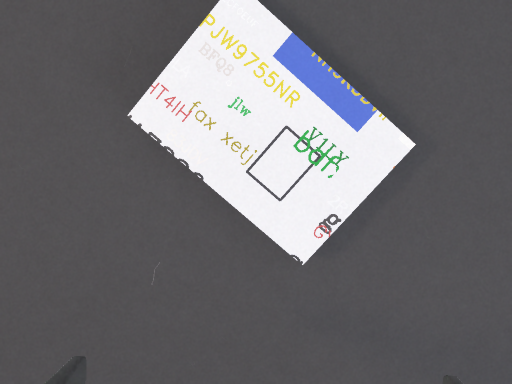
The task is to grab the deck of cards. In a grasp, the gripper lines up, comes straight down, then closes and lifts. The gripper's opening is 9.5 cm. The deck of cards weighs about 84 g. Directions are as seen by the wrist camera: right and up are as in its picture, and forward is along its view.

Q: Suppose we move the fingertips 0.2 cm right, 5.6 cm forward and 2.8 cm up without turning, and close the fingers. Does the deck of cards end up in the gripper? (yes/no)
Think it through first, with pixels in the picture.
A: Open fingertips: (144, 243) and (389, 254)
Their height above the table: 2.3 cm
Way in: clear.
Between the pads: nothing. They close 0.5 cm short of it.
Answer: no

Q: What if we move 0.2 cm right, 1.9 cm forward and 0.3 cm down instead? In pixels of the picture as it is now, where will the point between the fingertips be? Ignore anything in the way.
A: (268, 362)
